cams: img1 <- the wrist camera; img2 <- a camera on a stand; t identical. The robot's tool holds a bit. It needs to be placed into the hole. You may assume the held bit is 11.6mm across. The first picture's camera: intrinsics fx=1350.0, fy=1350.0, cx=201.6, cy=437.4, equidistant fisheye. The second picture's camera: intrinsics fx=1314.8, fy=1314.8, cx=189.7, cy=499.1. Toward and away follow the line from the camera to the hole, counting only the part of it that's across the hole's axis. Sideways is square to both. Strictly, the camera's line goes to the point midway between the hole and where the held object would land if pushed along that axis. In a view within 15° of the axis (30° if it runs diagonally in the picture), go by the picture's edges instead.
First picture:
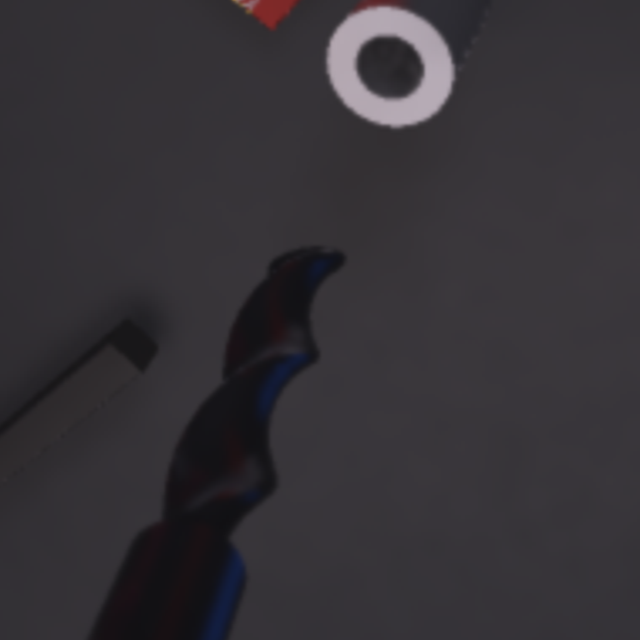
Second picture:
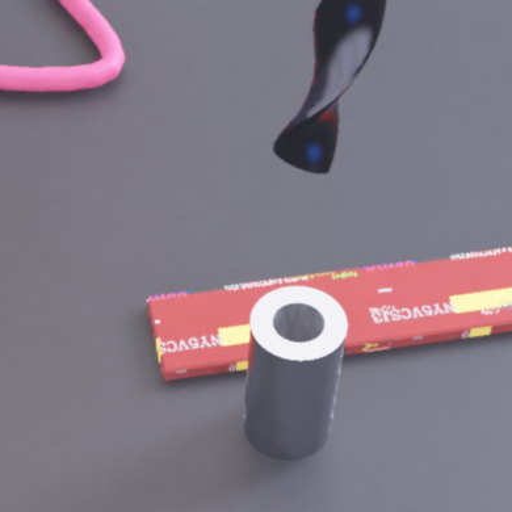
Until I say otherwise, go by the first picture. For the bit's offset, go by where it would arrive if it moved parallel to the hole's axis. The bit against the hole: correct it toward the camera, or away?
toward the camera

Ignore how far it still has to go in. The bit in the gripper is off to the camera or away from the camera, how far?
Away from the camera, 6.2 mm.

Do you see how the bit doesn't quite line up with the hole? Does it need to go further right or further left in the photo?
It needs to go further left.

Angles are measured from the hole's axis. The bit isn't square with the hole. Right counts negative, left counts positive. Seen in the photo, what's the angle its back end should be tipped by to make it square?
3°

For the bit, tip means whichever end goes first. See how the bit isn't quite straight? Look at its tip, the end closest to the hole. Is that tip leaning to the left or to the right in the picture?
Left

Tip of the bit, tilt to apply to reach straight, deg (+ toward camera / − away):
10°

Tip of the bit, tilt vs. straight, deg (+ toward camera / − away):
-10°
